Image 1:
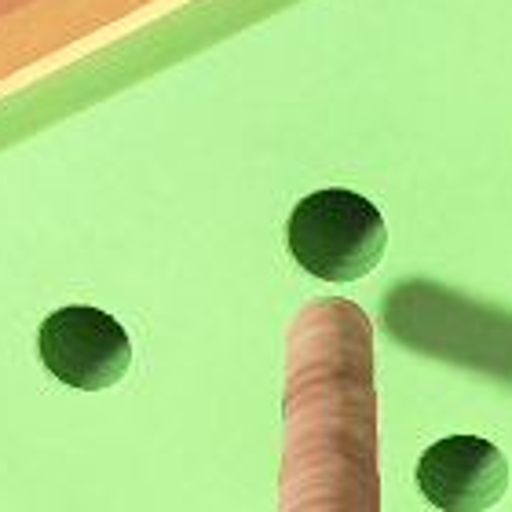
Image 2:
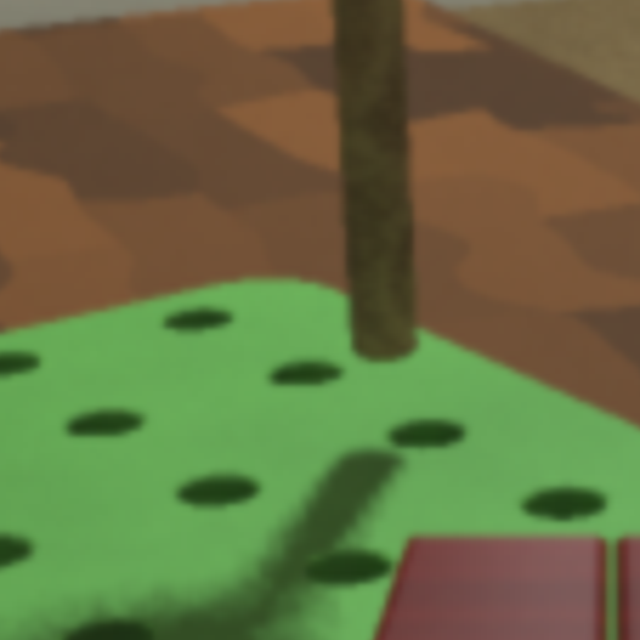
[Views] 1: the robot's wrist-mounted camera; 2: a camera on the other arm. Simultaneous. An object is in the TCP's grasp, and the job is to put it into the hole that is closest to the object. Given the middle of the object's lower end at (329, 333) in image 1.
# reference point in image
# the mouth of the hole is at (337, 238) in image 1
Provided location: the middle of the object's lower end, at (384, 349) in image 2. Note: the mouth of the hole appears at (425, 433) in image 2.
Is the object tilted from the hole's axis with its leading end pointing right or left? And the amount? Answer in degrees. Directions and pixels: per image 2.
0 degrees
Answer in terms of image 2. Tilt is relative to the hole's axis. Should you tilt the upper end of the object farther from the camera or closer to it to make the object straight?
farther
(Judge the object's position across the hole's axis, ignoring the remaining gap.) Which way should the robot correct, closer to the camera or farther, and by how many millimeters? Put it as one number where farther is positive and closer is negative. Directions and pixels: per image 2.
+0.8 mm
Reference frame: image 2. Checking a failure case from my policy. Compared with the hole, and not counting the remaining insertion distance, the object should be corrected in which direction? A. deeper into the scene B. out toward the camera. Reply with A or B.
A
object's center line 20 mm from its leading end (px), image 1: (329, 442)
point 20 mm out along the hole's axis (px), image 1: (313, 330)
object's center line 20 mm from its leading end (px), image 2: (376, 191)
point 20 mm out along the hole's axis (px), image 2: (418, 274)
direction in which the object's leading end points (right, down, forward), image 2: [0.01, 0.89, 0.45]
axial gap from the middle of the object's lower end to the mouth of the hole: 11.1 mm
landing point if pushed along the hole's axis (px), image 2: (389, 437)
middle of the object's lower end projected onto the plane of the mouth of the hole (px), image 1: (341, 282)
